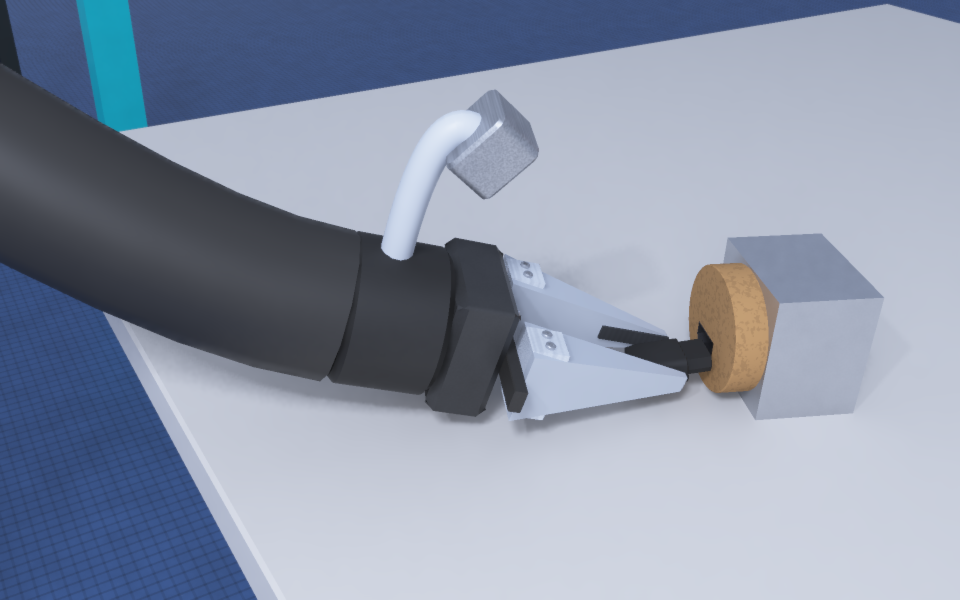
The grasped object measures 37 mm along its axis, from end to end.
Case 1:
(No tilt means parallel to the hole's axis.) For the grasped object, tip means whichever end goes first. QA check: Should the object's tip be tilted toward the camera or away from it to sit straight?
The tip should be tilted 8.9° away from the camera.

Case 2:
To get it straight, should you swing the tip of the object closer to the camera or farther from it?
farther

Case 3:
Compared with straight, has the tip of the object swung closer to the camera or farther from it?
closer

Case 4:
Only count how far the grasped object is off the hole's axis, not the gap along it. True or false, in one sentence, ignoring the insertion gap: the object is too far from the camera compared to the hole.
False, it is not too far from the camera.

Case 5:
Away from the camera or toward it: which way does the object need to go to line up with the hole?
away

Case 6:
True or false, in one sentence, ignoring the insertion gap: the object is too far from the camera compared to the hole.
False, it is not too far from the camera.

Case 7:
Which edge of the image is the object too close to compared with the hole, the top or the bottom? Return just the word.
bottom

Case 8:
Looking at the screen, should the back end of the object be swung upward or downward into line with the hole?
upward

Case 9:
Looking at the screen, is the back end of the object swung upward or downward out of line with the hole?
downward

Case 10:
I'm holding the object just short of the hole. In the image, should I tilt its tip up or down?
Down
